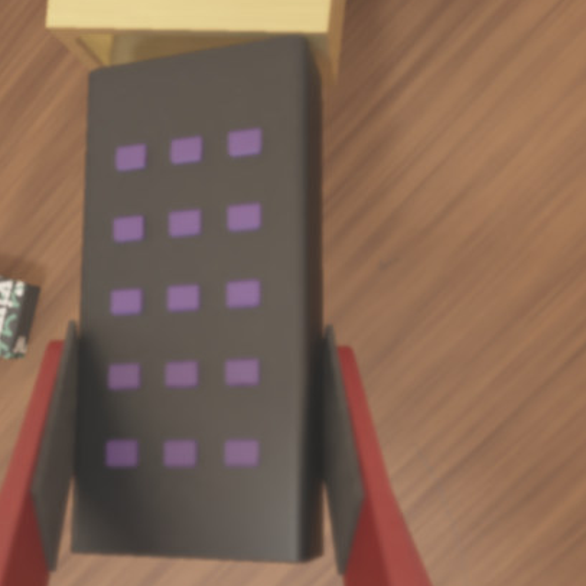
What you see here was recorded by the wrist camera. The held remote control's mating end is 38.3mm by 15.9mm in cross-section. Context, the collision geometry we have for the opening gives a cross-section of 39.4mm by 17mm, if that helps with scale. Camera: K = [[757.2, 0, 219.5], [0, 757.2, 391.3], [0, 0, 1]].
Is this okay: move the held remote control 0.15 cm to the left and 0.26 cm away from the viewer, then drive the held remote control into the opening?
Not yet. Tilt the held remote control's back end 4° to the left and 11° away from the viewer, pivoting on its tip. Turn it 6° clockwise, as seen from its back end. Then make that move, and guide it straight in.

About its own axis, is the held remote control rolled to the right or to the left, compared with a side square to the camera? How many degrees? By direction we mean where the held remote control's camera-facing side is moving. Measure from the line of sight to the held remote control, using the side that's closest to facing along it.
Left, 19°

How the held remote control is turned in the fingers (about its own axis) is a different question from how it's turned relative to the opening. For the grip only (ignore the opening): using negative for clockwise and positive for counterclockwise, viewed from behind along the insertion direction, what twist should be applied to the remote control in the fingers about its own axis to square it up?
-19°

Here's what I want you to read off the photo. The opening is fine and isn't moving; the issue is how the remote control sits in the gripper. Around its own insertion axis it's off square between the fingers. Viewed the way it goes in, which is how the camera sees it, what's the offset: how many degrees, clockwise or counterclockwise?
19 degrees counterclockwise
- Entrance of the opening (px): (198, 58)
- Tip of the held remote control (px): (205, 76)
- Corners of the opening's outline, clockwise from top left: (74, 35), (306, 40), (315, 80), (109, 73)
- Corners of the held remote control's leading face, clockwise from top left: (83, 69), (306, 30), (324, 83), (123, 113)
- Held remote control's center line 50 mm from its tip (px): (200, 363)
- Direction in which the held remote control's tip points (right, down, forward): [0.01, -0.99, 0.13]
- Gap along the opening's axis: 0.38 cm
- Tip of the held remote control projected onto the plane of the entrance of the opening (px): (207, 54)
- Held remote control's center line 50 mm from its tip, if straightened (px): (175, 366)
